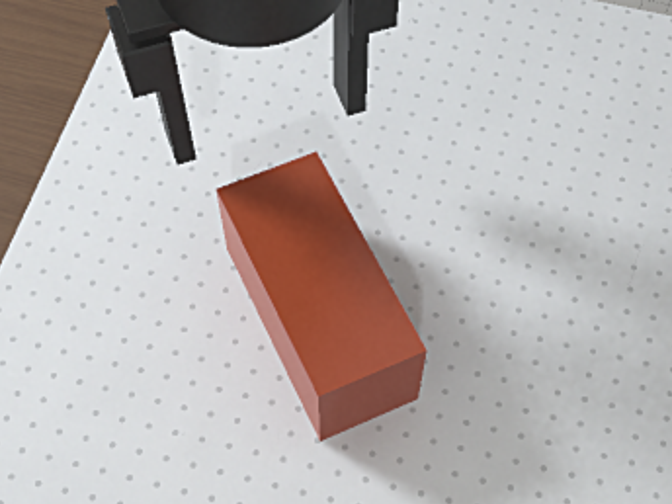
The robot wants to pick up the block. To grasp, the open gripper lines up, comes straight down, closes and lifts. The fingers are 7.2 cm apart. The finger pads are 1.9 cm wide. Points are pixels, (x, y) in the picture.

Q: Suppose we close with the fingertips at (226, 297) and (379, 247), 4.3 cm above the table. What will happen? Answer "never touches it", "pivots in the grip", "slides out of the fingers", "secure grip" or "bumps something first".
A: secure grip
